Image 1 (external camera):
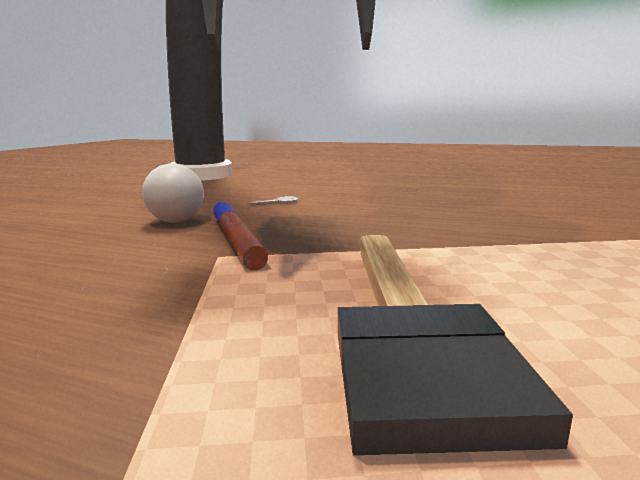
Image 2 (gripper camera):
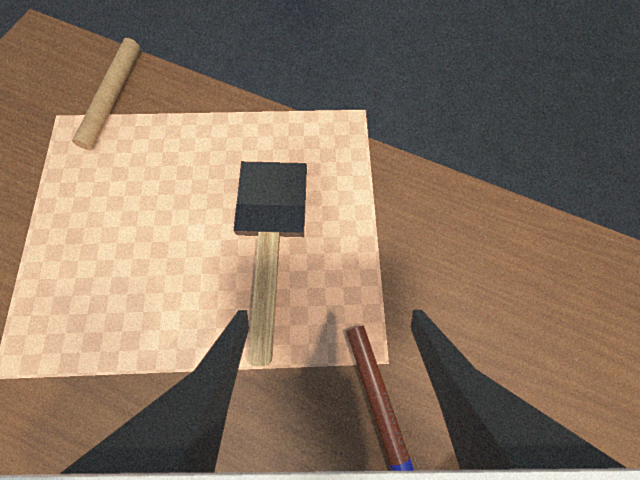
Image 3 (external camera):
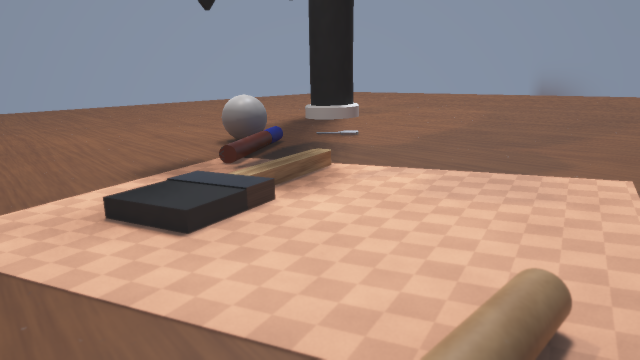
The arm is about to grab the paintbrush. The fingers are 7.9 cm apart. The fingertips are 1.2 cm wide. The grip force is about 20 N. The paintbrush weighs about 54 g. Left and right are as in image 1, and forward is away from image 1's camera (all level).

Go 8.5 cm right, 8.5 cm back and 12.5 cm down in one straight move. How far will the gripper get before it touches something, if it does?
About 16.3 cm
